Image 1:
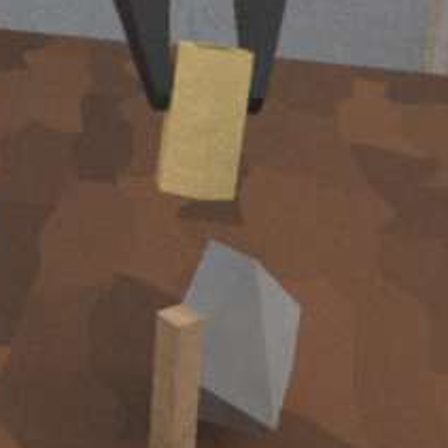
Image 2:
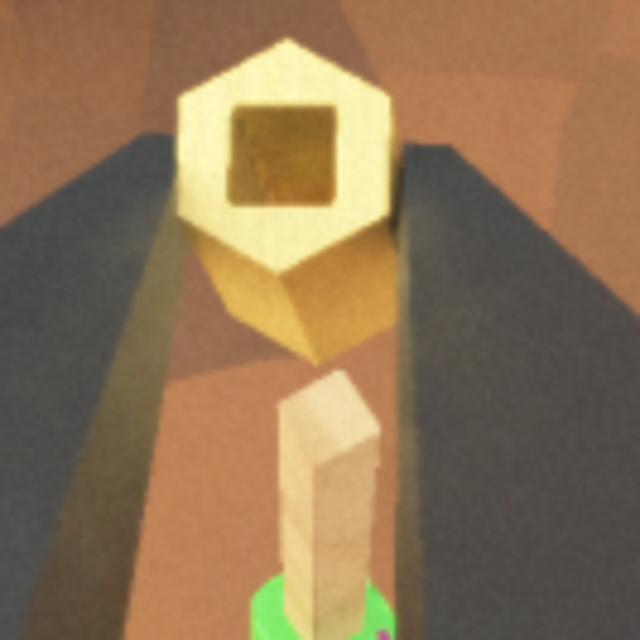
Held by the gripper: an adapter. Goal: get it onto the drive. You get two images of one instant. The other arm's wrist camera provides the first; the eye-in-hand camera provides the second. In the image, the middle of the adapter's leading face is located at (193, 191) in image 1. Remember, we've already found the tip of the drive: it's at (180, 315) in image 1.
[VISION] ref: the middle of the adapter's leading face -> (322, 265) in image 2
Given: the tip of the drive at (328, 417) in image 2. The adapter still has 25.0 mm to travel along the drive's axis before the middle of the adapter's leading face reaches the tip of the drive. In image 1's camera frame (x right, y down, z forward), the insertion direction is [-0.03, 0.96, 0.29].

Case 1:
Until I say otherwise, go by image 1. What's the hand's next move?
Tilt the adapter's rear end 4 degrees to the left and 11 degrees nearer to the camera, pivoting on its leading end. Roll it 34 degrees anticlockwise, as seen from its rear end. Shift the adapter 1.0 mm to the left and 1.6 mm further from the camera. Then push it straight on.
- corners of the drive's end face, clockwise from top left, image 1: (156, 312), (182, 303), (205, 317), (177, 326)
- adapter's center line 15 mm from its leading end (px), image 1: (205, 107)
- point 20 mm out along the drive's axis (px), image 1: (186, 213)
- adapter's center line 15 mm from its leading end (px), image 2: (300, 205)
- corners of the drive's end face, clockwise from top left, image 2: (275, 405), (341, 368), (381, 429), (315, 467)
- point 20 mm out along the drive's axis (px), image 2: (330, 316)
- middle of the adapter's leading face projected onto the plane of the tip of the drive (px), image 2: (320, 397)
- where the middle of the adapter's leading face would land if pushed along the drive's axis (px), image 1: (185, 319)
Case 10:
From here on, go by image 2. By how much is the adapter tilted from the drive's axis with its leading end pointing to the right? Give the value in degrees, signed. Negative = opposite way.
6
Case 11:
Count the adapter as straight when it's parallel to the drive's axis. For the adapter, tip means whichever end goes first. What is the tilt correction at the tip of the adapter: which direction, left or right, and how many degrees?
Left, 6°
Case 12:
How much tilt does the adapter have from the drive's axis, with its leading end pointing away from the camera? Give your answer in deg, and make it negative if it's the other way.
10
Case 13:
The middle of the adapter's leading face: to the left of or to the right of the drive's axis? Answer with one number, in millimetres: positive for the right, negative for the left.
-0.7
